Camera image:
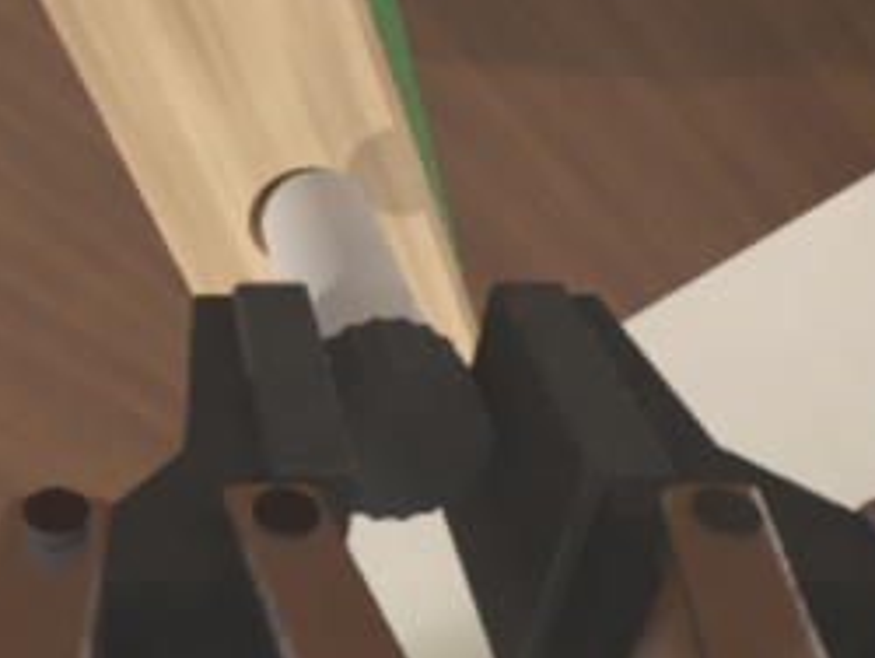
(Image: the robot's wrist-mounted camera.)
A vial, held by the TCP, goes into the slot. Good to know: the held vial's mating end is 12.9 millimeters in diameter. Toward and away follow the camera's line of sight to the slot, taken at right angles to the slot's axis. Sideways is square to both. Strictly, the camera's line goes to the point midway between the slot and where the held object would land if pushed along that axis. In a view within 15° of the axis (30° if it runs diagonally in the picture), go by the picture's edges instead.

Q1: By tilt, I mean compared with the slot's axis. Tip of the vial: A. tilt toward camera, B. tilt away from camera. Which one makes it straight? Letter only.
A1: A
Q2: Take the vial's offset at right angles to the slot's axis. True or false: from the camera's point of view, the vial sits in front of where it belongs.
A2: True
